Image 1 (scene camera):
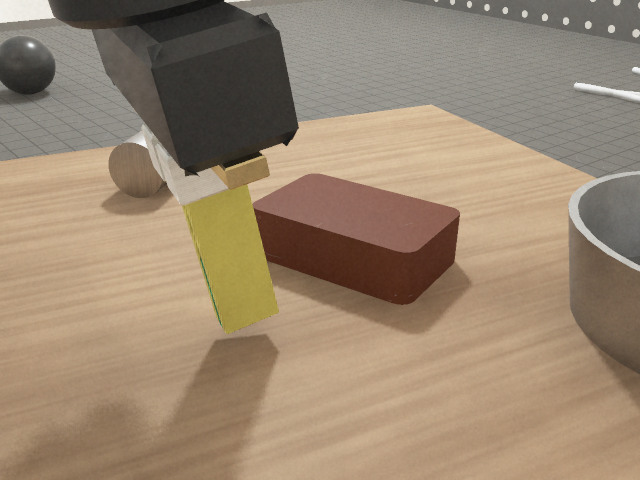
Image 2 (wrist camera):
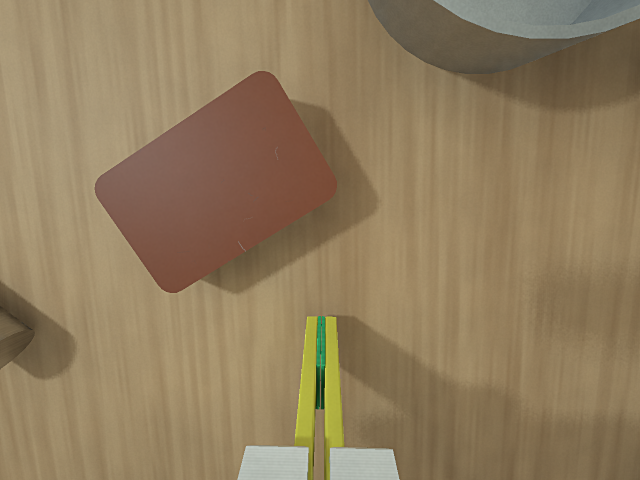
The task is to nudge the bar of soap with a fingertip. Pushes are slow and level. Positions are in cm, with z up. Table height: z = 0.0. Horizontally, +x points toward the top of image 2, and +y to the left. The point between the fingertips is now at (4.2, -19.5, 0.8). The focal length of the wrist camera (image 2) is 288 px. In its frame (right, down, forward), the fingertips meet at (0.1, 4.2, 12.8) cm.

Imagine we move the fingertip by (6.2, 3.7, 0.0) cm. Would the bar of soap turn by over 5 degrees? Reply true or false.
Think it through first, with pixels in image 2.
The push goes from (321, 335) to (232, 194).
In image 2, it goes mostly up.
The center of mass is at (225, 189).
The push's line passes through the center of mass.
Pushing up, through the center of mass, slides it with almost no turn.
Answer: false
